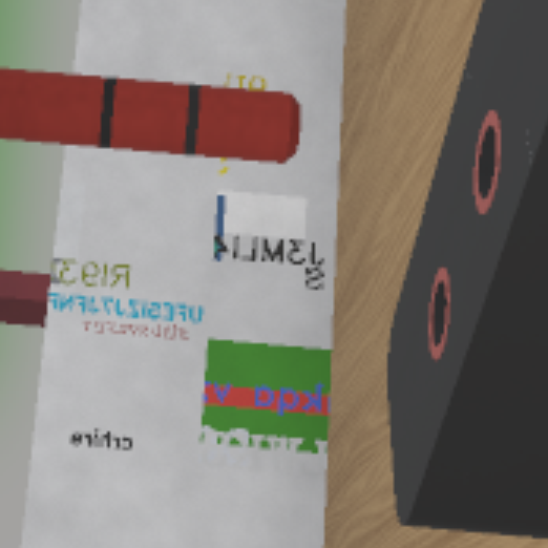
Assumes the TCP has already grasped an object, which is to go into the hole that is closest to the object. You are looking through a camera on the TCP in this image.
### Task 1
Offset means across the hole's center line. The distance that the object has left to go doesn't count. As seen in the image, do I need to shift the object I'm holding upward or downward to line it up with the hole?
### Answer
downward
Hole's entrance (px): (487, 162)
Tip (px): (297, 129)
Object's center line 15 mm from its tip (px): (130, 114)
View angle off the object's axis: 84°
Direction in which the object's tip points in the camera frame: [1.00, 0.09, -0.02]
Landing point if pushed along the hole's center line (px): (492, 146)
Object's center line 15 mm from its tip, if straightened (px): (130, 114)
